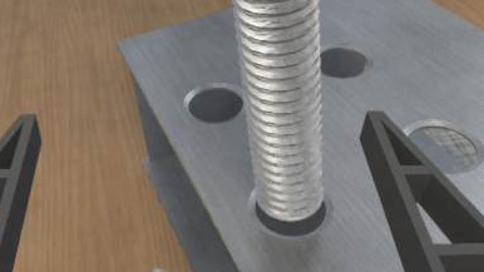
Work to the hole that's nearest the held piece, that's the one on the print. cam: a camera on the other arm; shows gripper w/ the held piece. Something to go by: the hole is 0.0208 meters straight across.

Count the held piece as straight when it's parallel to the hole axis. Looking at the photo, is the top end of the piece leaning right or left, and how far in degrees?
Left, 2°
